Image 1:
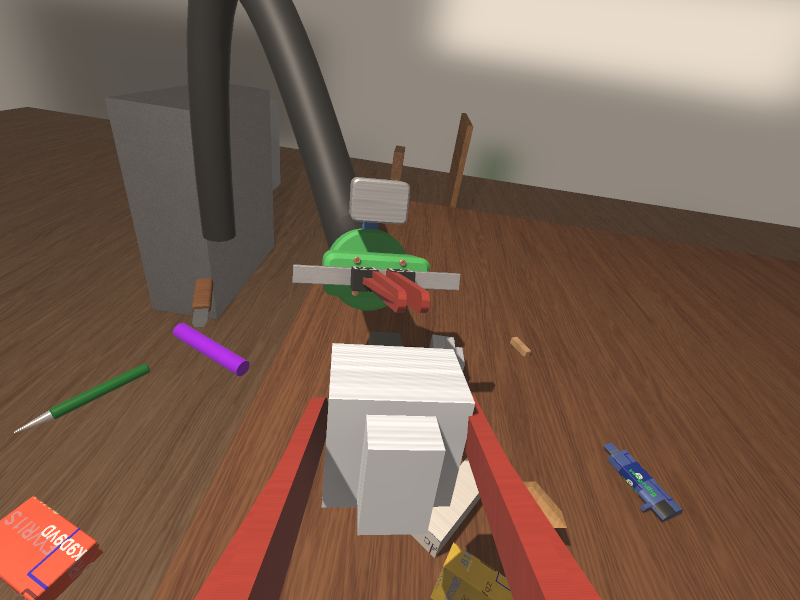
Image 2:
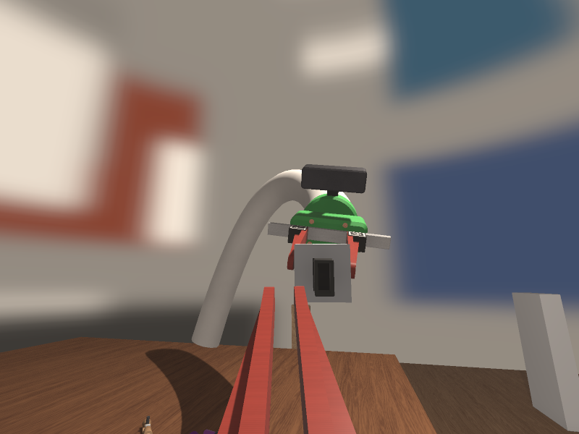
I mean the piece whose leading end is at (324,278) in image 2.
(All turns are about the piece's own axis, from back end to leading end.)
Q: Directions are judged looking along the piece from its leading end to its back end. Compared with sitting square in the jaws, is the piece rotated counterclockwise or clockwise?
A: counterclockwise
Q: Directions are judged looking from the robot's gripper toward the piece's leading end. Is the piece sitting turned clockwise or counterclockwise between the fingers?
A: clockwise
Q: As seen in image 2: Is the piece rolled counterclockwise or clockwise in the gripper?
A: counterclockwise
